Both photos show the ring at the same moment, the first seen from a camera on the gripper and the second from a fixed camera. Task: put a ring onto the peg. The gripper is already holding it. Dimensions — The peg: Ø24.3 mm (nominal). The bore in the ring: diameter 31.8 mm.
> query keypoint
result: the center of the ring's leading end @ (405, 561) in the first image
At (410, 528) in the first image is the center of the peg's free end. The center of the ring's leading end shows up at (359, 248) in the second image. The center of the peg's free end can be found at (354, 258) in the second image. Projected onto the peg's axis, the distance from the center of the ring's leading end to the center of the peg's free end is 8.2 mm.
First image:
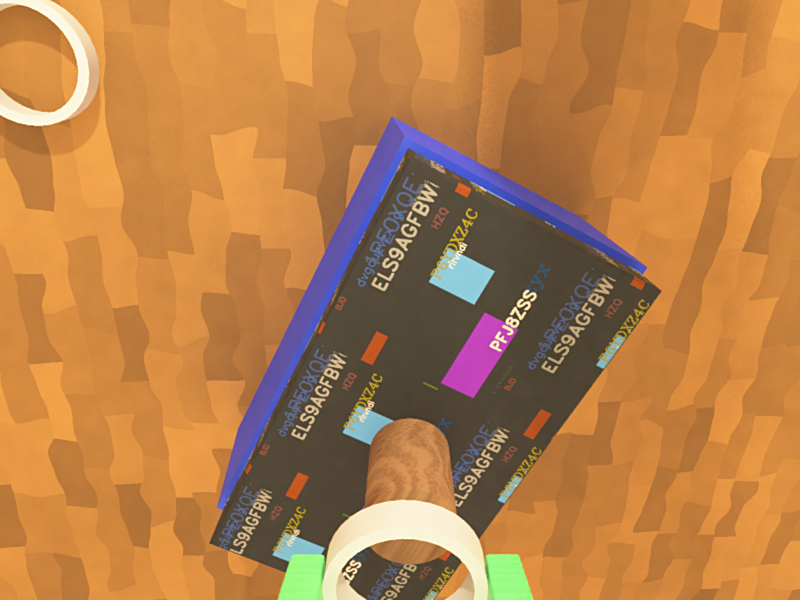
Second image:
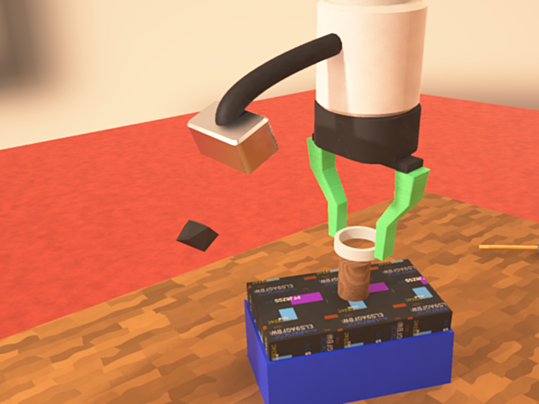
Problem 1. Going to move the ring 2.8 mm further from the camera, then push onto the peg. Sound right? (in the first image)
Not yet. That move goes the wrong way. Move the ring 2.8 mm nearer to the camera. Then slide it straight on.
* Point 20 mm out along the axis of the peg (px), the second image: (356, 235)
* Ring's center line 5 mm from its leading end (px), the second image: (359, 242)
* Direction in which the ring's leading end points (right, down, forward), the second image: [0.02, 0.90, 0.44]
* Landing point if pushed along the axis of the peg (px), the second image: (358, 257)
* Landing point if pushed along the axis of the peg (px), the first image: (405, 536)
